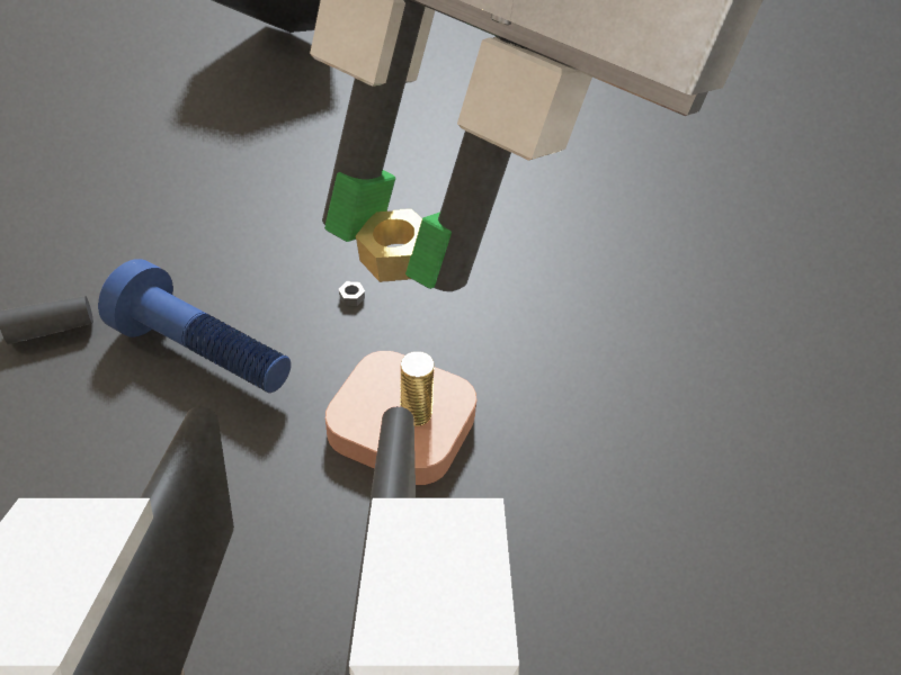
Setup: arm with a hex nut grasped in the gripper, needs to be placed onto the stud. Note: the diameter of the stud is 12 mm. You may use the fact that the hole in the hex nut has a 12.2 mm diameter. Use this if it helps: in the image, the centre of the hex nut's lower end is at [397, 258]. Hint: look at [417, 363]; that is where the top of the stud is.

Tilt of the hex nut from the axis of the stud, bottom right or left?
right
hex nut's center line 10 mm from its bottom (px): [394, 233]
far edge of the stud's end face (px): [417, 351]
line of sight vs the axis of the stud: 40°
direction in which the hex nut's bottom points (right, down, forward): [0.03, 0.64, 0.77]
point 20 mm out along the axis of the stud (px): [418, 324]
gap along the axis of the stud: 49.1 mm
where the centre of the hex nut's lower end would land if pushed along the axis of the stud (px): [397, 364]
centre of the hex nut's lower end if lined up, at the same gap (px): [420, 257]
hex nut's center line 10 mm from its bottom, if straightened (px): [397, 232]
